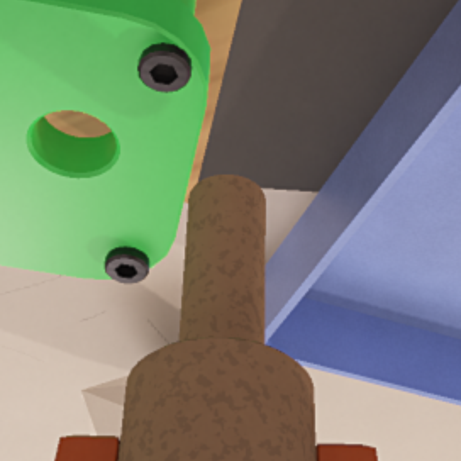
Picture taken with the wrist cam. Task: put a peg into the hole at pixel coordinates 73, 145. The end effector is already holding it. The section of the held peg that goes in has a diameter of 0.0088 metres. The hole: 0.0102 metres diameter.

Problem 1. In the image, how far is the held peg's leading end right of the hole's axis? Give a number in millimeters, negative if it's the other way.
18.6
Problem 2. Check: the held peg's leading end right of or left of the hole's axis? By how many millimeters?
right, 18.6 mm
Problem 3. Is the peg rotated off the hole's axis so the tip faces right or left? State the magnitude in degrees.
left, 2°
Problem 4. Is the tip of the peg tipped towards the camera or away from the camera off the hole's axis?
towards
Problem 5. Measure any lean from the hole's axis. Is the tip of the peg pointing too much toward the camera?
Yes
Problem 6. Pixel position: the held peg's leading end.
(227, 200)
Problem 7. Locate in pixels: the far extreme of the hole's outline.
(71, 174)
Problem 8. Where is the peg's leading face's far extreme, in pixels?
(221, 225)
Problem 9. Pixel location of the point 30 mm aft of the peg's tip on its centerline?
(218, 436)
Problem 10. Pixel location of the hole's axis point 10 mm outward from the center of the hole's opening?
(59, 206)
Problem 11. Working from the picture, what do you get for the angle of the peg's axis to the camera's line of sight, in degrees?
49°
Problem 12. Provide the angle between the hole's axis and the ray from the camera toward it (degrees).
45°
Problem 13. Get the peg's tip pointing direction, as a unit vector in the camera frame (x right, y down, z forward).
[0.02, -0.74, 0.67]
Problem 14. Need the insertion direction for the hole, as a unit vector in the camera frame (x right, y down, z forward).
[0.04, -0.71, 0.70]
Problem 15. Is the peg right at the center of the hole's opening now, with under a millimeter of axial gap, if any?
no
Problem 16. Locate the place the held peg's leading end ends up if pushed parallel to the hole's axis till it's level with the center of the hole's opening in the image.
(230, 154)
